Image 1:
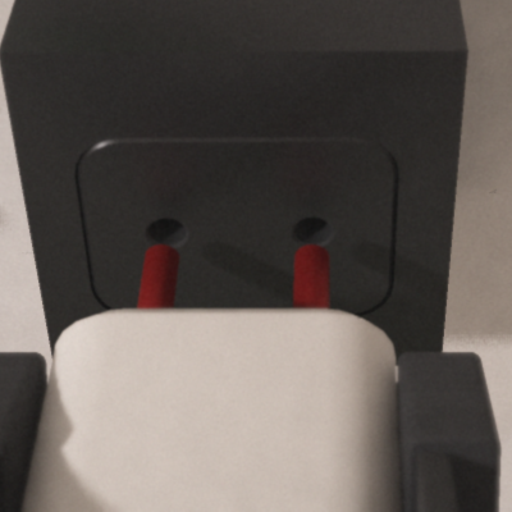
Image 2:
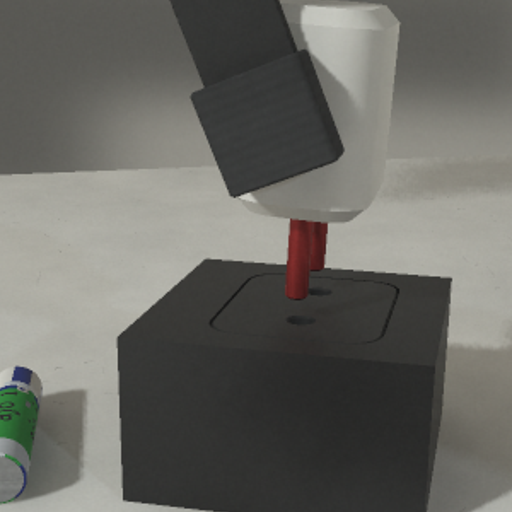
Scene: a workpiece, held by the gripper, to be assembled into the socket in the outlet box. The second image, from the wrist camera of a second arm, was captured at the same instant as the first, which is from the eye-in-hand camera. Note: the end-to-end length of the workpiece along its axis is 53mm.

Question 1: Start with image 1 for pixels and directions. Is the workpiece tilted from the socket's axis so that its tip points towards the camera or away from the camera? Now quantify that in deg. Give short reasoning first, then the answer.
If it were straight, the workpiece would be seen about 46° from end-on
It's seen about 49° from end-on
Its back end leans 49 - 46 = 3° away from the camera, so its tip points towards the camera
So: 3° towards
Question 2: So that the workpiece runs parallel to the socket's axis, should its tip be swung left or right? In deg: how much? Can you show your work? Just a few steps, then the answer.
Tip at [237, 253]
30 mm back along its center line: [221, 462]
If it were straight, that would be at [225, 454]
The difference has a component of 3.7 px left
At about 9.22 px/mm, that's 3.7 / 9.22 = 0.4 mm
Its back end leans asin(0.4 / 30) = 1° that way, so its tip points right
So: 1° left
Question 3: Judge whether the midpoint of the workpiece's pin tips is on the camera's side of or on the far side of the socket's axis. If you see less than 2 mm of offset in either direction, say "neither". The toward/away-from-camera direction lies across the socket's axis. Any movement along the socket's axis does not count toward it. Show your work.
Image 1: tip at [237, 253], socket at [240, 233]
Image 2: tip at [305, 282], socket at [310, 305]
Let g be the gap along the axis, d the offset away from image 1's camera, and s the offset to the right in image 1
s ≈ -0.2 mm
In image 1 it looks 2.5 mm out along the axis: 0.71 g + 0.71 d = 2.5
In image 2 it looks 4.5 mm out along the axis: 0.95 g - 0.08 d + 0.3 s = 4.5
Solving: g = 4.7 mm, d = -1.2 mm
So: neither
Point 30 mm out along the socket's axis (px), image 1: [228, 425]
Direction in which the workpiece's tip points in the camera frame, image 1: [0.00, -0.62, 0.78]
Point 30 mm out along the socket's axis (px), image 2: [314, 154]
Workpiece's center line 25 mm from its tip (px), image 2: [314, 156]
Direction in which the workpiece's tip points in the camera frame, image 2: [-0.08, 0.94, 0.34]
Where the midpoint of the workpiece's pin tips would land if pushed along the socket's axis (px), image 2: [304, 304]
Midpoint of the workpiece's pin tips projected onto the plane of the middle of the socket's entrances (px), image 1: [239, 227]
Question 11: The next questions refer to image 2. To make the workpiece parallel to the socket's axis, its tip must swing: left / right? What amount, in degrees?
3° right
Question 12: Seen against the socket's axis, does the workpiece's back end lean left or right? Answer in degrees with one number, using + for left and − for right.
-3
